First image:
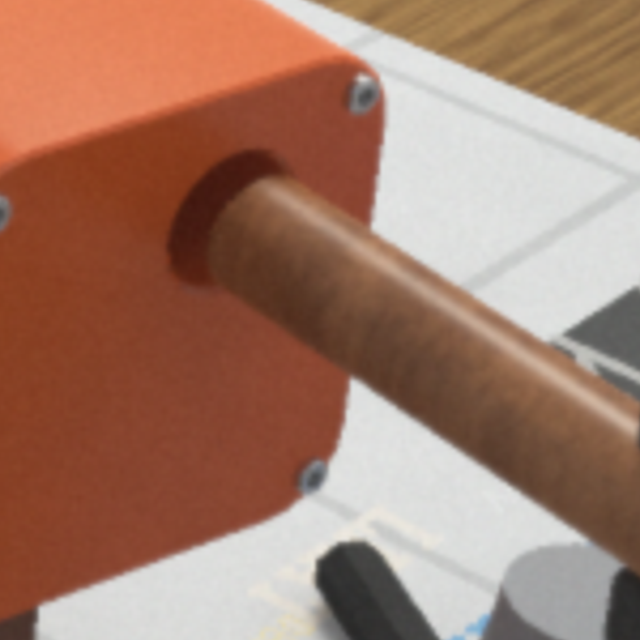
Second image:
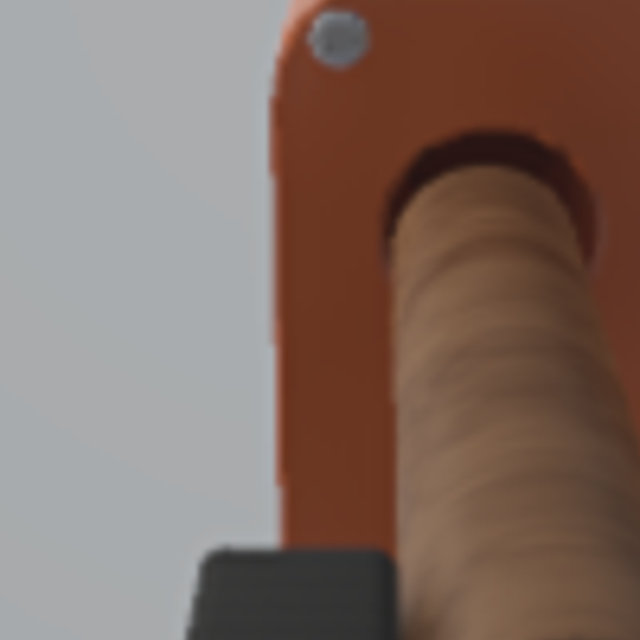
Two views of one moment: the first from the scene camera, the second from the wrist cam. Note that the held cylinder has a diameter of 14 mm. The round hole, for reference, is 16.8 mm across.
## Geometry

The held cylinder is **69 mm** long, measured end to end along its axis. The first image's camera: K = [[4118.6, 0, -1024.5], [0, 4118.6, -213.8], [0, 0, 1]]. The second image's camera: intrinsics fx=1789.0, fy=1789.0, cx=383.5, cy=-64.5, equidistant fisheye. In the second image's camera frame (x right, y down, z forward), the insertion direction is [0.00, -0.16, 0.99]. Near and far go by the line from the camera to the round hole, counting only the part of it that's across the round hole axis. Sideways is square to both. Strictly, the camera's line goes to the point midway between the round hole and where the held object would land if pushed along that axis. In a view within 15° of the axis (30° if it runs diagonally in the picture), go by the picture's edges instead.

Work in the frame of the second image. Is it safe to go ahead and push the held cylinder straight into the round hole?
Yes. It's lined up and straight, so guide it straight in.
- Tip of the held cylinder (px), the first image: (251, 229)
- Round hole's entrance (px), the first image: (232, 222)
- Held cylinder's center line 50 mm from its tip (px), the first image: (605, 465)
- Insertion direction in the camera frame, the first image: [-0.44, -0.38, 0.81]
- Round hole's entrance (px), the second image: (492, 235)
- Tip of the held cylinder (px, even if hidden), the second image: (484, 249)
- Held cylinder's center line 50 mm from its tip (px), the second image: (536, 573)
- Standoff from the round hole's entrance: 3.0 mm
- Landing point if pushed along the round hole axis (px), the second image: (482, 236)
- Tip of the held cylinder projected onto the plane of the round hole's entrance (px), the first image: (232, 216)
